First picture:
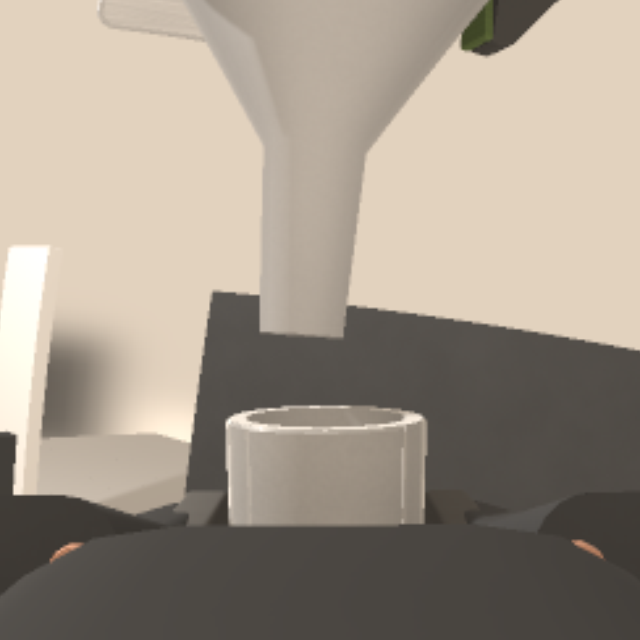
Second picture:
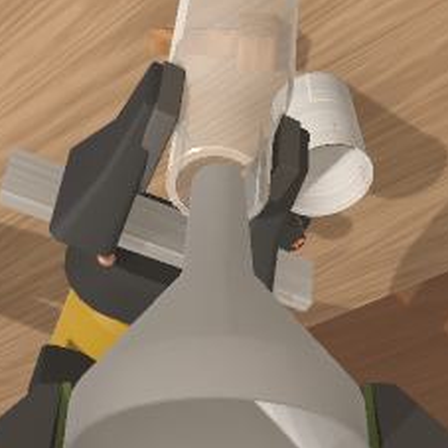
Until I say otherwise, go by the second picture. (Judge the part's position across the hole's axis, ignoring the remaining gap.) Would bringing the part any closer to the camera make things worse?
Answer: Yes
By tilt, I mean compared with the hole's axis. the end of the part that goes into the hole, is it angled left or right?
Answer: left
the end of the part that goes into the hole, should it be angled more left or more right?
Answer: right
